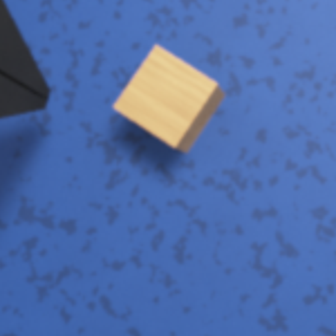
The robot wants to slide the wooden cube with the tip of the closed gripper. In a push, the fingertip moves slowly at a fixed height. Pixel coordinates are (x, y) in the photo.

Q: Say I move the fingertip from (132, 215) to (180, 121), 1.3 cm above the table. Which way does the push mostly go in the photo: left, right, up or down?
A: up

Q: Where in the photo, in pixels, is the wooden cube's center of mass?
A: (172, 100)

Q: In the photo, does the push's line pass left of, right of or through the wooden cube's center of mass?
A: Right of it

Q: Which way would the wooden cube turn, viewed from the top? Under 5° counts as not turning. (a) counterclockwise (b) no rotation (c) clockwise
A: a
